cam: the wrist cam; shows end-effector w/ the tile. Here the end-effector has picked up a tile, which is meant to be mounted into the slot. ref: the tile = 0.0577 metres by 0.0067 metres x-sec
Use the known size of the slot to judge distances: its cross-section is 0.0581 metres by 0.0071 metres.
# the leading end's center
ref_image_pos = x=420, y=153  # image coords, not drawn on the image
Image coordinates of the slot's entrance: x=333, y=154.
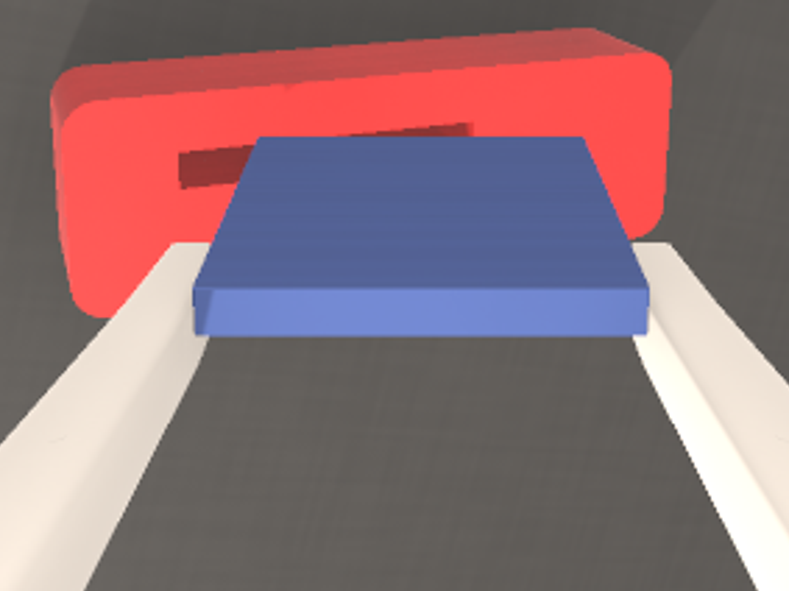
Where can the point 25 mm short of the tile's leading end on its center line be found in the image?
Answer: x=420, y=205
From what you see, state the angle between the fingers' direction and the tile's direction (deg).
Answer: 0.0
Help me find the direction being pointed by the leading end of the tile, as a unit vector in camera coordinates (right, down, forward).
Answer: [0.00, -0.25, 0.97]
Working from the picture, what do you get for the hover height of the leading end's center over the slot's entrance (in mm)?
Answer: 17.2
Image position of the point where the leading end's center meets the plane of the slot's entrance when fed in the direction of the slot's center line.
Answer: x=388, y=126
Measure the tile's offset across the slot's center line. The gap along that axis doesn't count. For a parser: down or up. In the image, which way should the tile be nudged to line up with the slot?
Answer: down
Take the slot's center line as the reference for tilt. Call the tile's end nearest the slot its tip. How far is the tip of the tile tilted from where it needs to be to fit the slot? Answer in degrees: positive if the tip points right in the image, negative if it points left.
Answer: +21.2°
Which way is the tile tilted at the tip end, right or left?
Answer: Right
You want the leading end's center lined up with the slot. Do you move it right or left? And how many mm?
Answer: 11.2 mm left
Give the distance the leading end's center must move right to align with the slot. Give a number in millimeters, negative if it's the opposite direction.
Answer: -11.2
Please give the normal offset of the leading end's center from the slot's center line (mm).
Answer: 12.0
